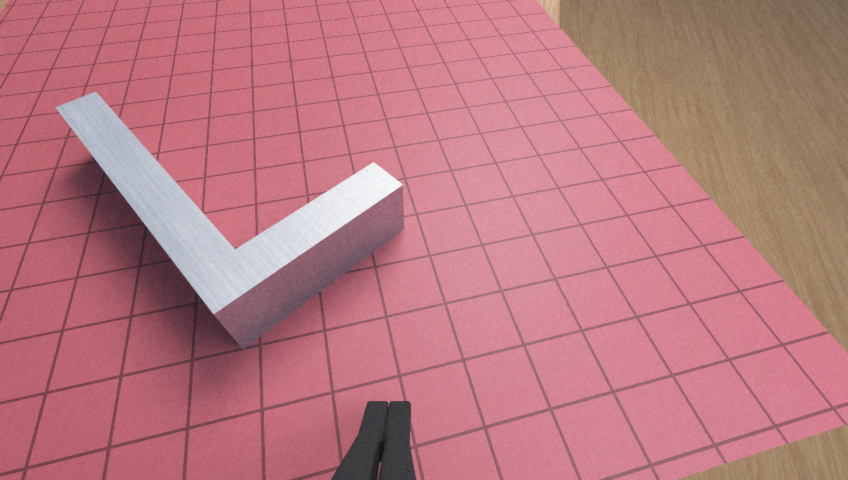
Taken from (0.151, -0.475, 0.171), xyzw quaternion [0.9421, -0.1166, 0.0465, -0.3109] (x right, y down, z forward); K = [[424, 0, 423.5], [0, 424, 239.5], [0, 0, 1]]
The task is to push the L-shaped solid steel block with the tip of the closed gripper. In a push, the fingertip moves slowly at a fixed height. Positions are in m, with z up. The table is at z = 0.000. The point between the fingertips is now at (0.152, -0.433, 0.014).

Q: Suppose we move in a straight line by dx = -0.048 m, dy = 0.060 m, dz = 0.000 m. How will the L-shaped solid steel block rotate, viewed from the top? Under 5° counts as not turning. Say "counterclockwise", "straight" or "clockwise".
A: straight

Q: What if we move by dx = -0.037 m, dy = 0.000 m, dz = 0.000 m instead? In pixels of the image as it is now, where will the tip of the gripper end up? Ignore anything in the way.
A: (282, 438)

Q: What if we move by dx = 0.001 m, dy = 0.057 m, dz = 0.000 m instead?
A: (364, 276)
